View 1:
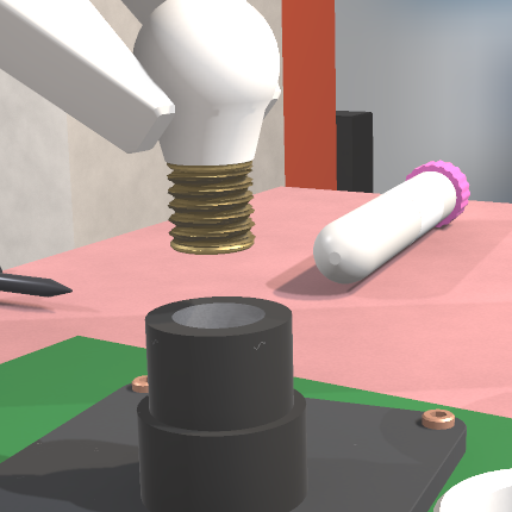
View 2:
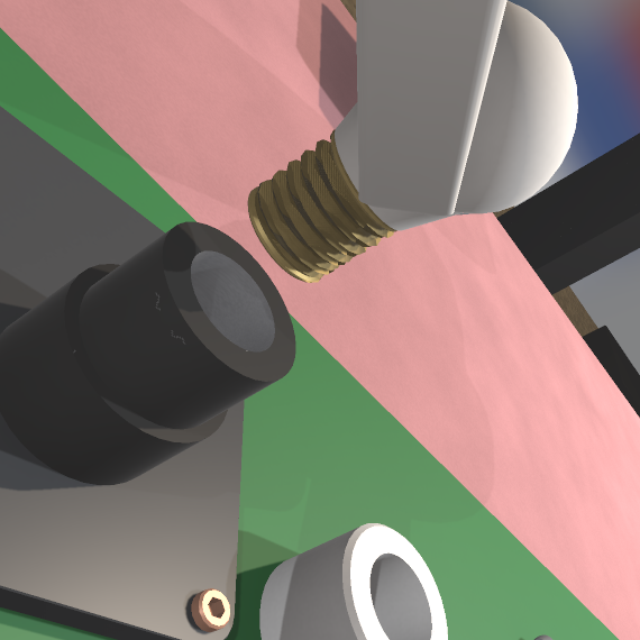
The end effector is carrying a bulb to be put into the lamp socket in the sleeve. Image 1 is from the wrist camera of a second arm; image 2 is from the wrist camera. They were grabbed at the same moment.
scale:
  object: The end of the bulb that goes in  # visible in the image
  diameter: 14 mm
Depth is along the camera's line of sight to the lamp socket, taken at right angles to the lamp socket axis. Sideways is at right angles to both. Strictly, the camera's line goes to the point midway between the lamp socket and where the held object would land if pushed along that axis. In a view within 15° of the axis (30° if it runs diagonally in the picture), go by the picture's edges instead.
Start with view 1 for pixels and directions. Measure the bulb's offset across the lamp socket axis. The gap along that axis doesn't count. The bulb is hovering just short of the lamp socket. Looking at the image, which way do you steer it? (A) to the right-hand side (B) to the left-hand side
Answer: A

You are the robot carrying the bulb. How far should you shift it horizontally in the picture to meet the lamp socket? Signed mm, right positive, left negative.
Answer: +0.6 mm

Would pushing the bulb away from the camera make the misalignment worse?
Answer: Yes

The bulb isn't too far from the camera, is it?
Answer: Yes, it is.
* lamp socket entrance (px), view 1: [218, 315]
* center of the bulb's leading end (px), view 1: [212, 246]
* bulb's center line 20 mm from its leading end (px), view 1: [208, 121]
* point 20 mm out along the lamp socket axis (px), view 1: [214, 191]
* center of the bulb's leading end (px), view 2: [284, 236]
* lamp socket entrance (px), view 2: [235, 301]
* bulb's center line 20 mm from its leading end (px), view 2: [413, 151]
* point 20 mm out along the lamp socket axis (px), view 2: [355, 224]
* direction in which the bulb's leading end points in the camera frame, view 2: [-0.84, 0.42, 0.35]
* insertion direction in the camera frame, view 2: [-0.84, 0.42, 0.35]
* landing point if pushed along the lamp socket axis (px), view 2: [224, 276]
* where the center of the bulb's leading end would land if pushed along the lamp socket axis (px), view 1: [214, 309]

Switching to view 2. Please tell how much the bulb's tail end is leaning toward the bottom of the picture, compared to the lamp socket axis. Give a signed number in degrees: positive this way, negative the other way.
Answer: 0.0
